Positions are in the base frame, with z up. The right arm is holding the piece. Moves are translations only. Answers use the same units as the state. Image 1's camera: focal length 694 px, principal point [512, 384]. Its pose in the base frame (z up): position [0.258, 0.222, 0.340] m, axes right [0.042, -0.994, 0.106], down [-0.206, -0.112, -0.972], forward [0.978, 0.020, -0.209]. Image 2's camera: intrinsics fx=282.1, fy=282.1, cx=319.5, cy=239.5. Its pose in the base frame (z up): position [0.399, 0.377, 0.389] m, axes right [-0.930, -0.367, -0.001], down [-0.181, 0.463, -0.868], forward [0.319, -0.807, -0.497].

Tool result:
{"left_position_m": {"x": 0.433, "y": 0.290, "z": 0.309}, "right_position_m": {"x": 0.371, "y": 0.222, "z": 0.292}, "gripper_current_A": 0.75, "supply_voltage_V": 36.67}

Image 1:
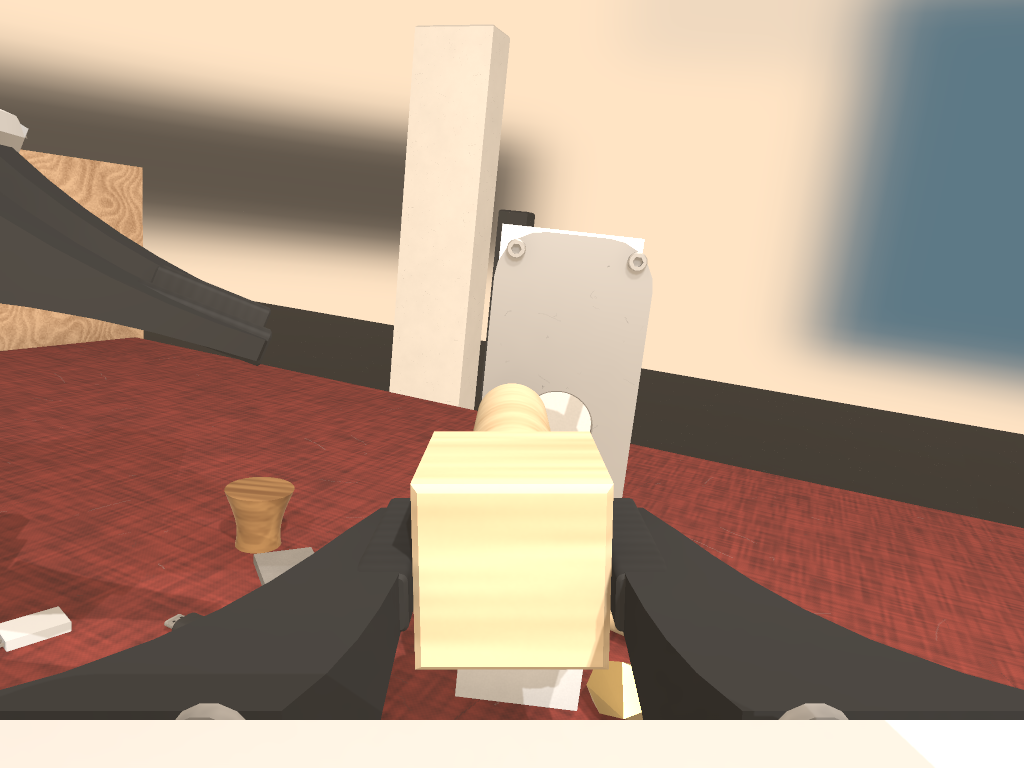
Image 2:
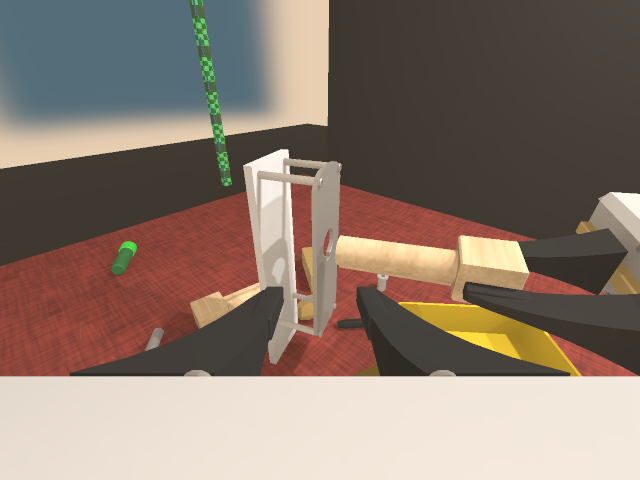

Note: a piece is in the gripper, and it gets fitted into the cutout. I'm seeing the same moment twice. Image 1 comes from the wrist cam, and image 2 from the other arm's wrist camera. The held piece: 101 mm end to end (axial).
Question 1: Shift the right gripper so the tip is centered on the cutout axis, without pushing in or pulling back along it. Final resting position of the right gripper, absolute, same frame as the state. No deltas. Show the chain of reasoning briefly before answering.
Now at {"x": 0.371, "y": 0.222, "z": 0.292}
Move by {"x": 0.000, "y": -0.013, "z": -0.004}
x: 0.371 + 0.000 = 0.371
y: 0.222 - 0.013 = 0.209
z: 0.292 - 0.004 = 0.288
=> {"x": 0.371, "y": 0.209, "z": 0.288}
